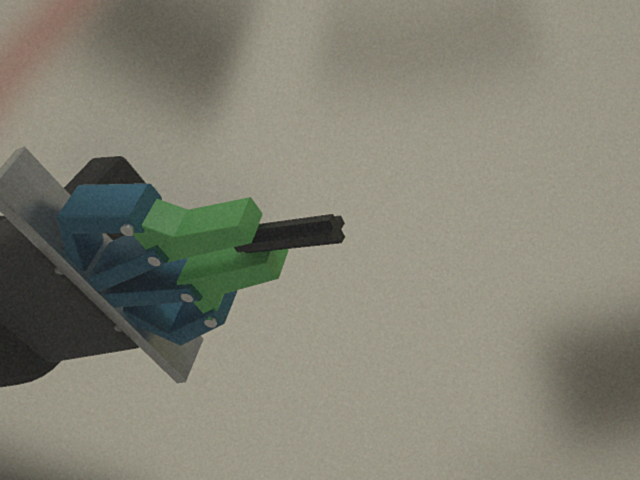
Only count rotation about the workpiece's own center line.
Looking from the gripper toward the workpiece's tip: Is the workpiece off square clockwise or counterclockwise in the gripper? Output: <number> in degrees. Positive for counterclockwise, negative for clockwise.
+6
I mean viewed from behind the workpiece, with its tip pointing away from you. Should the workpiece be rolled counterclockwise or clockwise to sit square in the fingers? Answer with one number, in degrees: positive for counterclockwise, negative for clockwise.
-6
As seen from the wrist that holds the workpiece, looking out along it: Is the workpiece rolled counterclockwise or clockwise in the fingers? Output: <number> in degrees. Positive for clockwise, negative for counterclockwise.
-6
